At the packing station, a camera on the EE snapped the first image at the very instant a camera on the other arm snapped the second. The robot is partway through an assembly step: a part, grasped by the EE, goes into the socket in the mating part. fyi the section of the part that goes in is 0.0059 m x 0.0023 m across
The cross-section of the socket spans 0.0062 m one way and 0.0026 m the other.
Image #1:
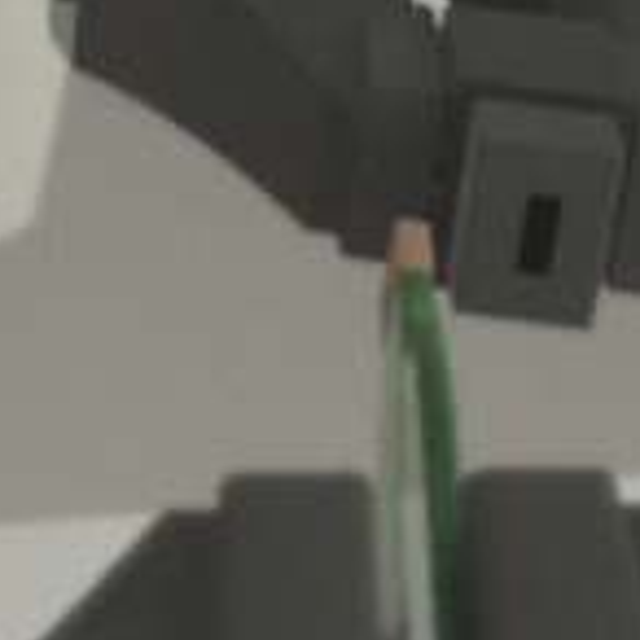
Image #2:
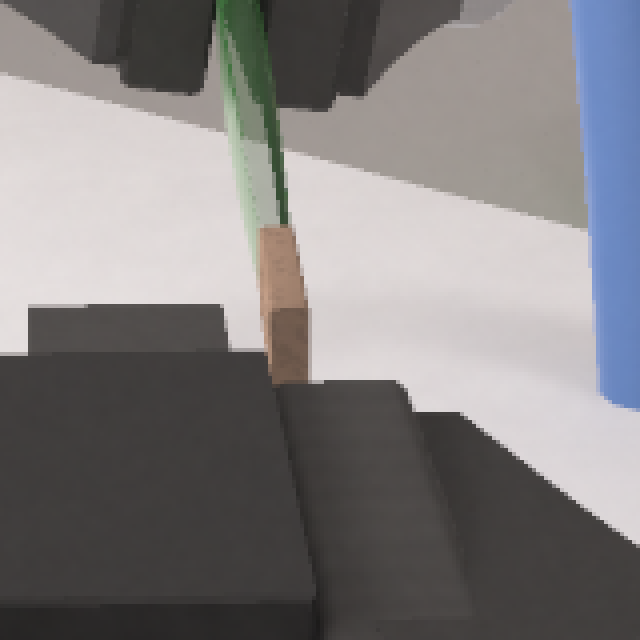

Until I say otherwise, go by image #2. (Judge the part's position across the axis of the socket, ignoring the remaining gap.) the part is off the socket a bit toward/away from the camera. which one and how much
away, 1.7 mm
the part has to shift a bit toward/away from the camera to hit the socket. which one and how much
toward, 1.7 mm
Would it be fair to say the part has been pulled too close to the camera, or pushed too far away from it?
pushed
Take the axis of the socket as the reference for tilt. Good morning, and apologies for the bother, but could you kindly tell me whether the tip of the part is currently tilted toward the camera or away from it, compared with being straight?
Away
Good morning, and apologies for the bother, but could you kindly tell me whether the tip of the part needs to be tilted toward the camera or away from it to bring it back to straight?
Toward
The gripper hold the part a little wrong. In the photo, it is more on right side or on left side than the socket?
Right side
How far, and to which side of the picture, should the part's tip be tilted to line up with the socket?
2° to the right
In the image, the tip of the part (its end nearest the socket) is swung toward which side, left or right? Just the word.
left
